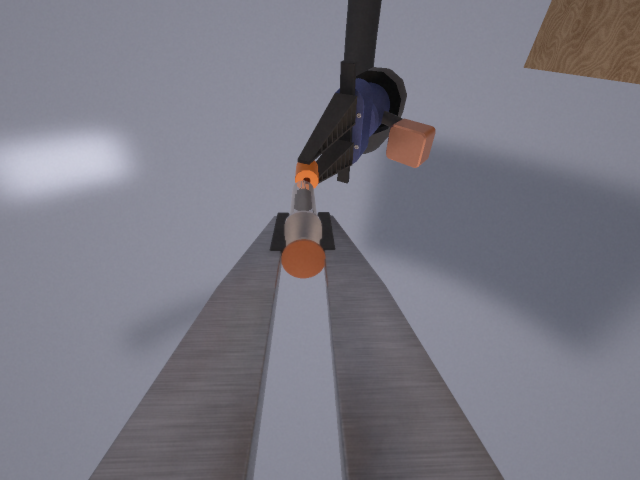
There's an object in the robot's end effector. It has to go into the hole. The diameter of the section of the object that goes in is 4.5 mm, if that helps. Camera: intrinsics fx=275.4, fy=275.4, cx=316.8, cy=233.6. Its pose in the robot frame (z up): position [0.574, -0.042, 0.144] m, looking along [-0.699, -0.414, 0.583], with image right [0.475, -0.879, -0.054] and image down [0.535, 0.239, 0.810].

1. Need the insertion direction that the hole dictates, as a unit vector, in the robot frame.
[-0.89, -0.46, -0.06]

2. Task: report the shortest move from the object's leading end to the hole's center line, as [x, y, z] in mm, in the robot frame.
[1.0, -2.6, 4.9]

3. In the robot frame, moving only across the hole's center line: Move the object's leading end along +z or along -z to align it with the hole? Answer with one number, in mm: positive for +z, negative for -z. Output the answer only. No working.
5

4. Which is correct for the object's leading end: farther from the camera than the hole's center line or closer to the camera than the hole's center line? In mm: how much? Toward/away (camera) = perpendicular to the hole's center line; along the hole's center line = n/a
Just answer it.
closer, 5 mm

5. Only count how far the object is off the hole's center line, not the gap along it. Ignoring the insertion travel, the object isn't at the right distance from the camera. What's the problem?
It's too close to the camera.

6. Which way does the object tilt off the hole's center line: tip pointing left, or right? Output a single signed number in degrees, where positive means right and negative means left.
-1.0

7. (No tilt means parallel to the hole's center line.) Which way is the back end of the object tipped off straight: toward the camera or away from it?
The back end is tipped toward the camera.

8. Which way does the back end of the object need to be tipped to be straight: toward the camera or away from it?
The back end needs to be tipped away from the camera.

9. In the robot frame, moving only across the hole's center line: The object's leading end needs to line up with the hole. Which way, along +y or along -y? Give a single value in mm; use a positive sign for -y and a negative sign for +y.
3

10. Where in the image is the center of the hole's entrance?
[306, 180]

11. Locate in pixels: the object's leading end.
[303, 182]

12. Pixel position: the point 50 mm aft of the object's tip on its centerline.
[303, 206]

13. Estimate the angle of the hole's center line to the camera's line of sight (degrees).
28.1°

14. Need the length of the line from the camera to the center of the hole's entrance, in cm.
22.9 cm

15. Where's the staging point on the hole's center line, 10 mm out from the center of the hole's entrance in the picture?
[306, 186]

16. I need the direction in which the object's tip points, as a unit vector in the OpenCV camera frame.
[-0.05, -0.46, 0.89]

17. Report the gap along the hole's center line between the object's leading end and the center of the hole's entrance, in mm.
12 mm

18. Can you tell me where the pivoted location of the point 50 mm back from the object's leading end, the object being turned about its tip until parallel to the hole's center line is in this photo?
[301, 220]

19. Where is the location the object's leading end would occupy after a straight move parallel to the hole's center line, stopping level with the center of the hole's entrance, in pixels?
[303, 175]

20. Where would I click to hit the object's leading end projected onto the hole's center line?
[306, 188]
